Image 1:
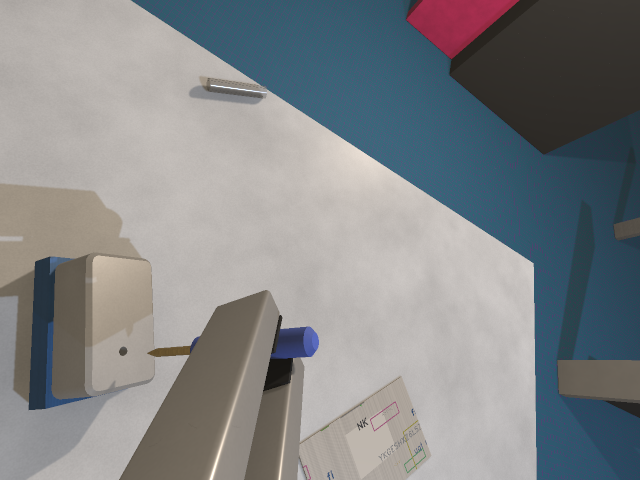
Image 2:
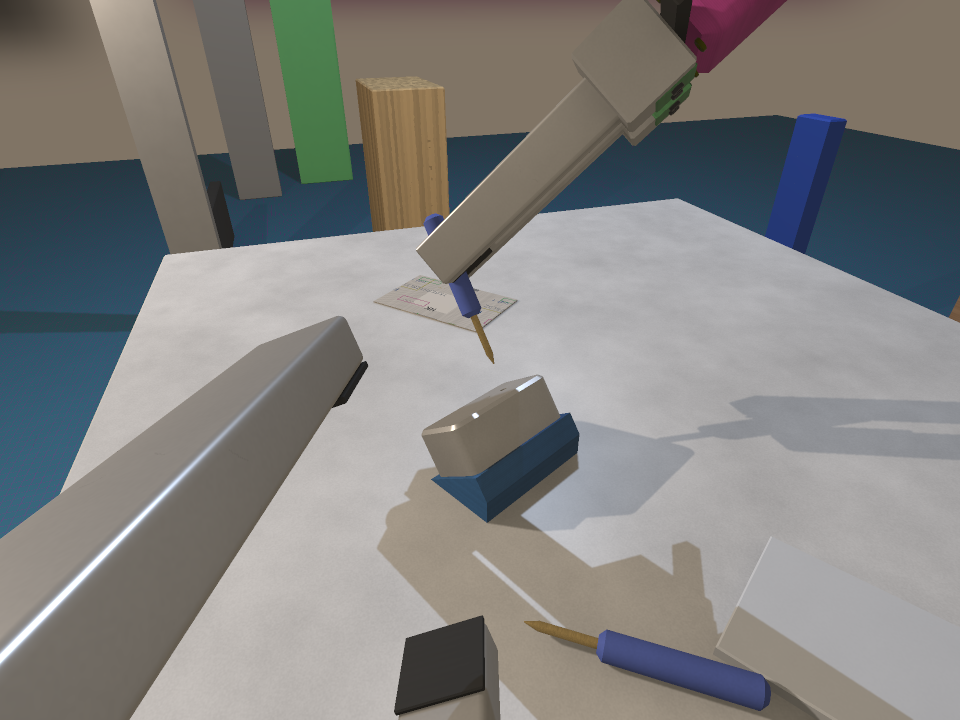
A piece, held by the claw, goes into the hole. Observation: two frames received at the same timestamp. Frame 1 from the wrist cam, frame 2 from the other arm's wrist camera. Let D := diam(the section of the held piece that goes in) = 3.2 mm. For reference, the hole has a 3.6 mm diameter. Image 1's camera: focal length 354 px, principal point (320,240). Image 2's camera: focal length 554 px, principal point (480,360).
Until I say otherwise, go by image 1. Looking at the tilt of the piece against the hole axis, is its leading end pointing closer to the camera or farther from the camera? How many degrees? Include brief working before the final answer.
If it were straight, the piece would be seen about 40° from end-on
It's seen about 42° from end-on
Its back end leans 42 - 40 = 2° farther from the camera, so its leading end points closer to the camera
So: closer, 2°

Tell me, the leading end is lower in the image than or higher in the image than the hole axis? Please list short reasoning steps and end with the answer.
Leading end at (147,353), hole at (123,351)
Gap along the axis ≈ 12.0 mm
Pushed straight in, it lands at (126,356)
Its miss has a component of 5.7 px down in the image
Scale that way ≈ 2.57 px/mm
Offset = 5.7 / 2.57 = 2.2 mm
So: lower

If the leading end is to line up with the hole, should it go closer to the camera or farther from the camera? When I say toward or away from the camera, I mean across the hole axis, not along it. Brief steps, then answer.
Image 1: leading end at (147,353), hole at (123,351)
Image 2: leading end at (493,363), hole at (503,389)
Let g be the gap along the axis, d the offset away from image 1's camera, and s the offset downward in image 1
s ≈ 2.2 mm
In image 1 it looks 8.3 mm out along the axis: 0.6 g + 0.8 d - 0.01 s = 8.3
In image 2 it looks 12.2 mm out along the axis: 0.99 g + 0.12 d + 0.09 s = 12.2
Solving: g = 11.9 mm, d = 1.4 mm
So: closer

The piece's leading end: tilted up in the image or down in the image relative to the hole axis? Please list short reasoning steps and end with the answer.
Leading end at (147,353)
50 mm back along its center line: (256,345)
If it were straight, that would be at (252,337)
The difference has a component of 8.3 px down in the image
At about 3.04 px/mm, that's 8.3 / 3.04 = 2.7 mm
Its back end leans asin(2.7 / 50) = 3° that way, so its leading end points up in the image
So: up

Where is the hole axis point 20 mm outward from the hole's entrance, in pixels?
(159,345)

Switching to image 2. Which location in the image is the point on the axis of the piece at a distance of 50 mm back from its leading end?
(450,261)

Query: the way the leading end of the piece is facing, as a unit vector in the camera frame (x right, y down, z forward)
[0.39, 0.92, 0.02]

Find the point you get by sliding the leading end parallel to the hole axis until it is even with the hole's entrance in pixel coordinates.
(504,387)
